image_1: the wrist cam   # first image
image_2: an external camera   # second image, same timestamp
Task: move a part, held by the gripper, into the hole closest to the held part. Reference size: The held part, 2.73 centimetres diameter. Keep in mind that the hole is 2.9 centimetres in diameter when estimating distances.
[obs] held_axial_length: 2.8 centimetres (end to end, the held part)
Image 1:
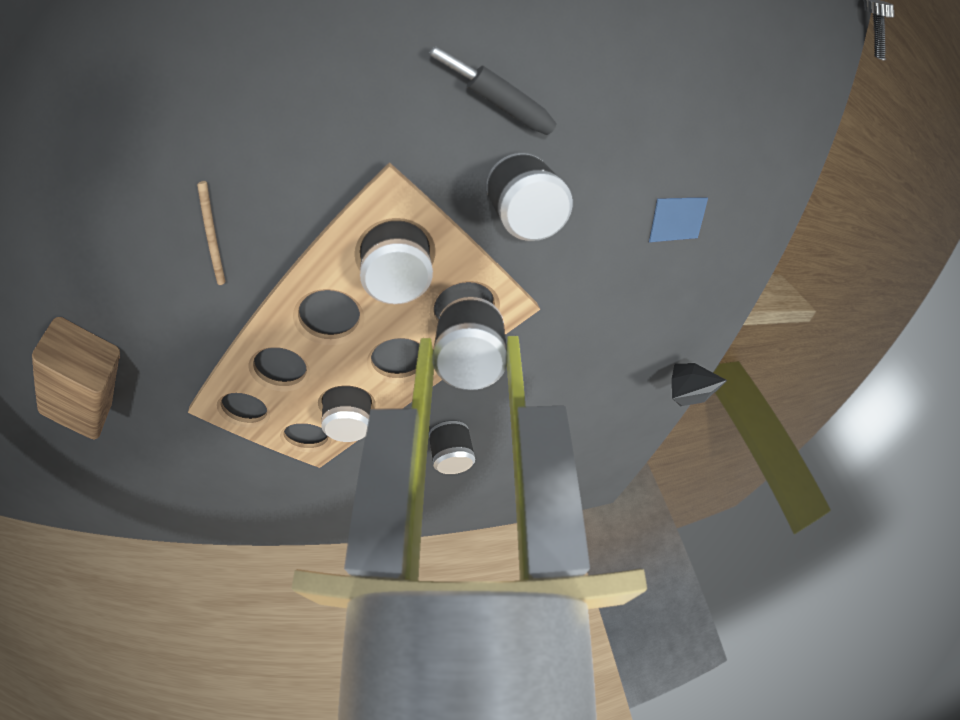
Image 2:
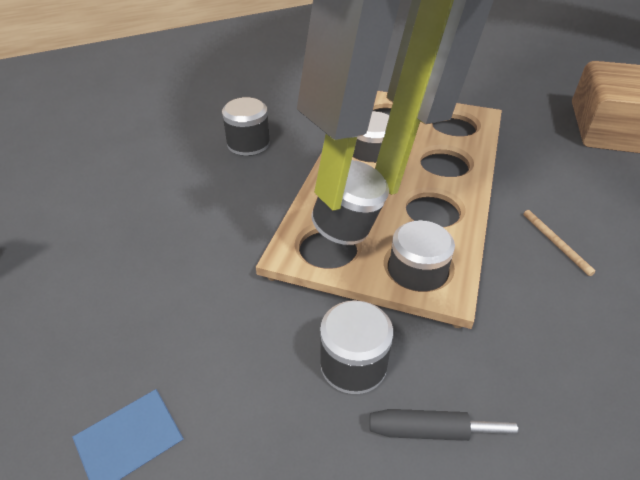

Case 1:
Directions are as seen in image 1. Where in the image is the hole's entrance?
(465, 310)
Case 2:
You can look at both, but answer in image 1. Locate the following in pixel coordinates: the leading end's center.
(471, 324)
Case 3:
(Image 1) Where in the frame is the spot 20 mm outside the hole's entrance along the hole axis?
(473, 339)
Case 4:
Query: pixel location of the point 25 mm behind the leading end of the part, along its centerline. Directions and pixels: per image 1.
(469, 359)
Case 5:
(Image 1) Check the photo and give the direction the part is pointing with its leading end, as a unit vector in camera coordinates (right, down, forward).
[0.00, -0.57, 0.82]
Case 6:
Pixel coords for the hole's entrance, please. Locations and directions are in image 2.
(328, 244)
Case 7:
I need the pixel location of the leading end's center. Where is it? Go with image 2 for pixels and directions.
(339, 224)
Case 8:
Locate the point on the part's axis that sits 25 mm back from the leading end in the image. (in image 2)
(357, 184)
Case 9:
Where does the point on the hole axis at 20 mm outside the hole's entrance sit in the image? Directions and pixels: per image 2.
(328, 213)
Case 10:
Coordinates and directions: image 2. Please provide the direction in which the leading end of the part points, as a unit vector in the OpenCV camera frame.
[-0.27, 0.65, 0.71]
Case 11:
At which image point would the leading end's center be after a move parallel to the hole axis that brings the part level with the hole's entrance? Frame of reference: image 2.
(338, 253)
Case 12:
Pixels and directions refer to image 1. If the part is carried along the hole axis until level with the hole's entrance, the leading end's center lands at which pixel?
(463, 297)
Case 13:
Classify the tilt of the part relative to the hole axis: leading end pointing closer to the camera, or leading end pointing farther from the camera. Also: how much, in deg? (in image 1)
Farther, 13°
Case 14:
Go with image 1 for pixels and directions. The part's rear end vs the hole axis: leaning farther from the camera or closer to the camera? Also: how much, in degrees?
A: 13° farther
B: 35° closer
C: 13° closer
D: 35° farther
C
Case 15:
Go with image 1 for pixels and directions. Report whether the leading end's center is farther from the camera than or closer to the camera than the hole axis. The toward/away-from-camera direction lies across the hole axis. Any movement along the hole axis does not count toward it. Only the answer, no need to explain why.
Closer
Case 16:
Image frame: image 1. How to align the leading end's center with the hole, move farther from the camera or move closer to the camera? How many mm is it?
Farther, 7.8 mm
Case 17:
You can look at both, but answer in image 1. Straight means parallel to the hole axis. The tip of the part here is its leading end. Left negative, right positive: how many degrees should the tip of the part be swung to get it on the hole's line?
-9°
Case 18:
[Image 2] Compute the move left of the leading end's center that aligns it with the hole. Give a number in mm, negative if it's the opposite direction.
5.0
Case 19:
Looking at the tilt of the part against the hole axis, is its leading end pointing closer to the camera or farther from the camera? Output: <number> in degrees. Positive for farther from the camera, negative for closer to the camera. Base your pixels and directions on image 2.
3
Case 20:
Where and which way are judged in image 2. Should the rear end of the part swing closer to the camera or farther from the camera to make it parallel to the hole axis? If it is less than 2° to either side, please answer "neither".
Farther
